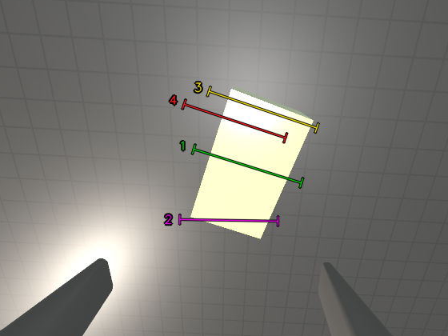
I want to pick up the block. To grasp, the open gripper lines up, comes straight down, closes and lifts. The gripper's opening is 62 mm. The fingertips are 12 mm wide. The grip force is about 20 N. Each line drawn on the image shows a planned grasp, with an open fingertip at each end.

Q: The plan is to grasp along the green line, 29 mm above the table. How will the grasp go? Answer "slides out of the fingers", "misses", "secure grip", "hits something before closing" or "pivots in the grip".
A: secure grip
